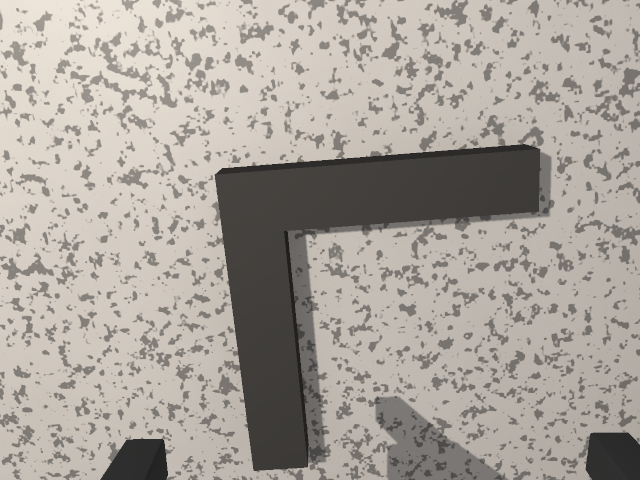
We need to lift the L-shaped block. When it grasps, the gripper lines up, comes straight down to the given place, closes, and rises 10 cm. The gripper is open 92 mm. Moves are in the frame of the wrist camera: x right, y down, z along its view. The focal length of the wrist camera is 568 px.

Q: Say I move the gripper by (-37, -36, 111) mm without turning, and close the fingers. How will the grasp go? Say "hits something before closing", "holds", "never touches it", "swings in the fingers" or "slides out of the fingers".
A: holds

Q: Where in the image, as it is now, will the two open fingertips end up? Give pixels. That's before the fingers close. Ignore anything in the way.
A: (150, 268) and (372, 264)

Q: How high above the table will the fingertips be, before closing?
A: 6 mm

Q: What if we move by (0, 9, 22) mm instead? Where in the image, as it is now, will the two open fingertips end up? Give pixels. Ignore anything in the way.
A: (189, 460) and (546, 455)

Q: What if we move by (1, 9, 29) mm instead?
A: (200, 449) and (540, 444)
